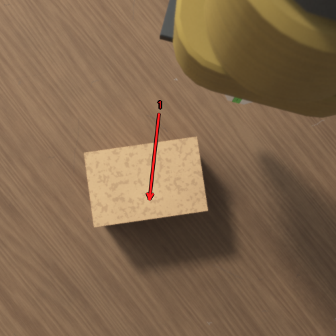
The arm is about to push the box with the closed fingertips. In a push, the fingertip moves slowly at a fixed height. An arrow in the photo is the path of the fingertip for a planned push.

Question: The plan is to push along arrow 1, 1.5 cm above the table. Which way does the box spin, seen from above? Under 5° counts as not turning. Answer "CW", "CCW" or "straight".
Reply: CW
